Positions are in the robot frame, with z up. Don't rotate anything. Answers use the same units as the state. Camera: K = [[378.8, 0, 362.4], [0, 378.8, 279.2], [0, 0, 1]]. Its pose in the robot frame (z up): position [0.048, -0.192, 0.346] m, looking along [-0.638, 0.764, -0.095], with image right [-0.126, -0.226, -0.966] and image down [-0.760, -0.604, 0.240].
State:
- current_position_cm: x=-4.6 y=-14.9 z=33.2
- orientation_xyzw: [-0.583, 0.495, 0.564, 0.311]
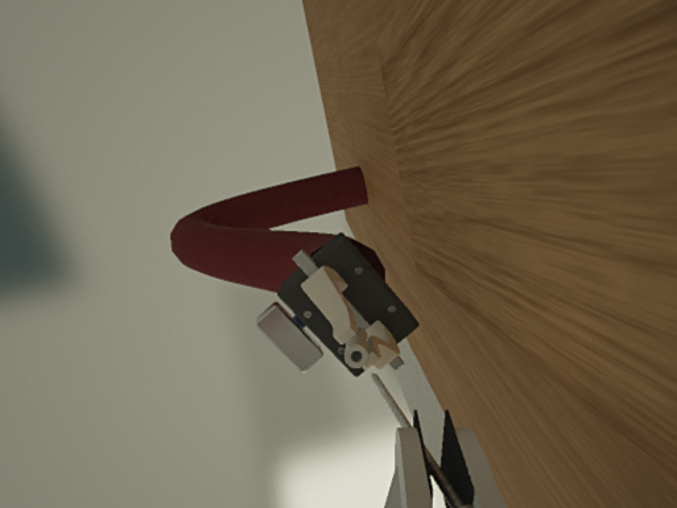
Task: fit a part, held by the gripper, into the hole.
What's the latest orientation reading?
[-0.583, 0.495, 0.564, 0.311]
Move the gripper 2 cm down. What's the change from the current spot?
x=0.0 y=0.0 z=-2.0
